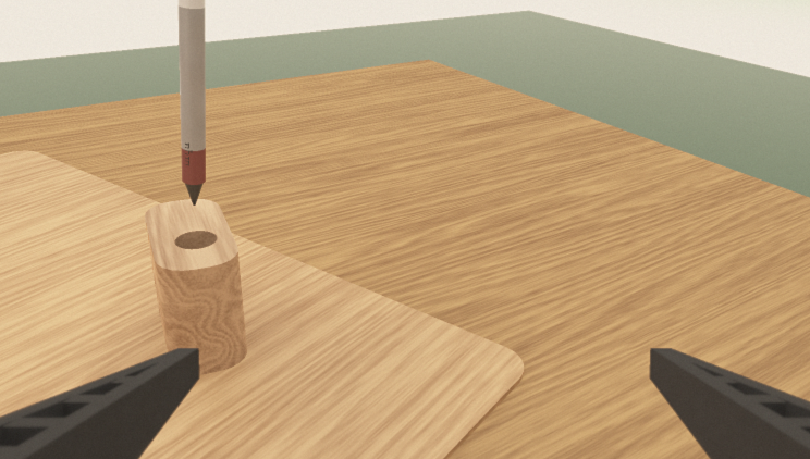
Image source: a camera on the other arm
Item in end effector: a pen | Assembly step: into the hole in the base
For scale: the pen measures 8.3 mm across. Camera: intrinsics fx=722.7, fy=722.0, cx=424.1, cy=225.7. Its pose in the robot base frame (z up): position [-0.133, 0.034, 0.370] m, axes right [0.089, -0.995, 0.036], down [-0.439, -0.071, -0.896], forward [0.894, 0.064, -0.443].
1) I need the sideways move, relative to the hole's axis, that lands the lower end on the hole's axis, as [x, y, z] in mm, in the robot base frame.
[3.6, 2.5, 0.0]

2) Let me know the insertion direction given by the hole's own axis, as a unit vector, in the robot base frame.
[0.00, 0.00, -1.00]

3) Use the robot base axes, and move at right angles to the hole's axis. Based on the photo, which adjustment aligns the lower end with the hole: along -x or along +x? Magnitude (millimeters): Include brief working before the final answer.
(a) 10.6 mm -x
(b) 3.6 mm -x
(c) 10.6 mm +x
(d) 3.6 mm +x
Move right ≈ -0.8 mm, along [0.40, -0.92, 0.00]
Move farther from the camera ≈ 4.3 mm, along [0.92, 0.40, 0.00]
x: -0.8 × 0.4 + 4.3 × 0.92 = 3.6 mm
So: d

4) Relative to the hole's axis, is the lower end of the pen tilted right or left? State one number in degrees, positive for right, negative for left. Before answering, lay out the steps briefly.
Lower end at (194, 205)
50 mm back along its center line: (192, 71)
If it were straight, that would be at (178, 69)
The difference has a component of 13.6 px right
At about 3.13 px/mm, that's 13.6 / 3.13 = 4.3 mm
Its top leans asin(4.3 / 50) = 5° that way, so its lower end points left
So: -5

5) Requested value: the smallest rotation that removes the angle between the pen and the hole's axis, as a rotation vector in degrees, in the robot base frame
[-5, 0, 0]

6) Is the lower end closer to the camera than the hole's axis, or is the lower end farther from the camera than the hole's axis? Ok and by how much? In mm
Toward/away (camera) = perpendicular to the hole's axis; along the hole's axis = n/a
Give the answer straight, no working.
closer, 4.3 mm

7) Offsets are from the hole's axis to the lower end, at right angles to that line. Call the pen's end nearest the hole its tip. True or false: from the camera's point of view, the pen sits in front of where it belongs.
True

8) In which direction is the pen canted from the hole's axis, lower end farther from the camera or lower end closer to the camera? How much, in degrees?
farther, 2°

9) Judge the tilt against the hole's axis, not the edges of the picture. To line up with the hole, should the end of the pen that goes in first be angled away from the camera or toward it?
toward
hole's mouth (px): (196, 239)
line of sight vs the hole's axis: 63°
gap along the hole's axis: 16.3 mm
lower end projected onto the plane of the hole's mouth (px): (198, 244)
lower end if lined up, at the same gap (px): (191, 200)
